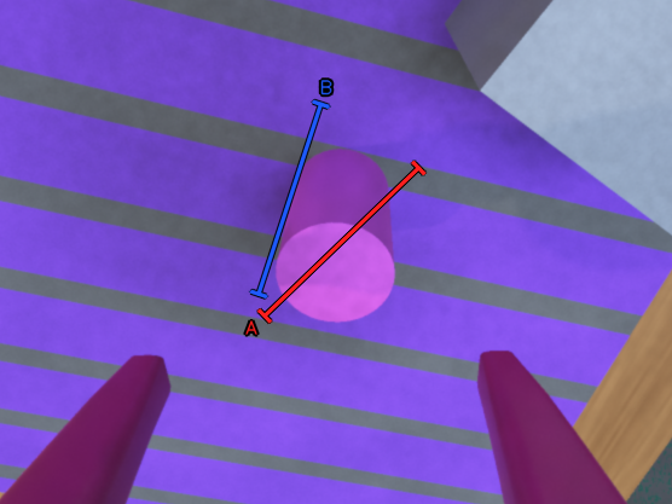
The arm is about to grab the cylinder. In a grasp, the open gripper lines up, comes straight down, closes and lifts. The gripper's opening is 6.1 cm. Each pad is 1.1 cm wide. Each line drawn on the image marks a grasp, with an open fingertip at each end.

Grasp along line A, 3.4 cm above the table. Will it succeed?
Yes.
